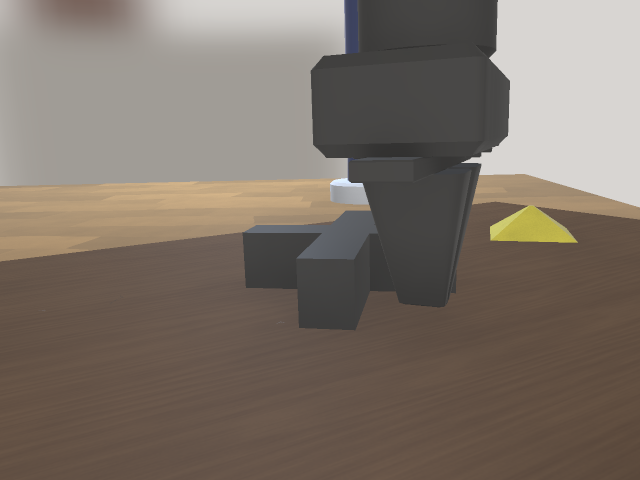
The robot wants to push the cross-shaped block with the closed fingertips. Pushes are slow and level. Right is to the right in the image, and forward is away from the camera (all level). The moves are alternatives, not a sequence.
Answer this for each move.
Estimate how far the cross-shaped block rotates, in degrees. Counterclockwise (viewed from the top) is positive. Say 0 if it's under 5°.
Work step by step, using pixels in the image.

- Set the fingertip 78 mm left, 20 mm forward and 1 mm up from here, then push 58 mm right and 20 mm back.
Center of mass: [349, 256]
Path: [223, 291] to [369, 301]
Looking along the push, its line passes 58 mm right of the center of mass.
Pushing on the right turns it counterclockwise.
Answer: 30

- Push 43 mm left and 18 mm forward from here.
Center of mass: [349, 256]
Path: [424, 302] to [309, 291]
Looking along the push, its line passes 49 mm left of the center of mass.
Pushing on the left turns it clockwise.
Answer: -26

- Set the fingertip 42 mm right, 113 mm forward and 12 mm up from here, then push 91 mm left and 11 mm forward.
Center of mass: [349, 256]
Path: [461, 218] to [303, 220]
Looking along the push, its line passes 57 mm right of the center of mass.
Pushing on the right turns it counterclockwise.
Answer: 40

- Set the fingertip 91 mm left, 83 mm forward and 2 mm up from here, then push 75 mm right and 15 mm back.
Center of mass: [349, 256]
Path: [220, 255] to [365, 257]
Looking along the push, its line passes 7 mm left of the center of mass.
Pushing on the left turns it clockwise.
Answer: -15

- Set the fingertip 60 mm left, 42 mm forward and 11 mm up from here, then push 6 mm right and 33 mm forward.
Center of mass: [349, 256]
Path: [271, 254] to [290, 240]
Looking along the push, its line passes 31 mm left of the center of mass.
Pushing on the left turns it clockwise.
Answer: -23
